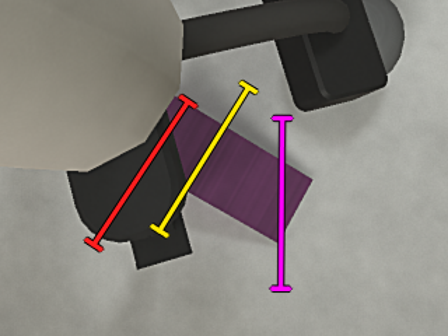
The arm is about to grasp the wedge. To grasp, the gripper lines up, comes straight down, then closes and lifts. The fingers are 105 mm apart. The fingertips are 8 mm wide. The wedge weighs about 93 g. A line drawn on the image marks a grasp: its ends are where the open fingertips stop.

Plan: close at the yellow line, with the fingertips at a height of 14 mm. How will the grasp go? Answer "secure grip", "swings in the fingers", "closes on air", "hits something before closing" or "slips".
secure grip
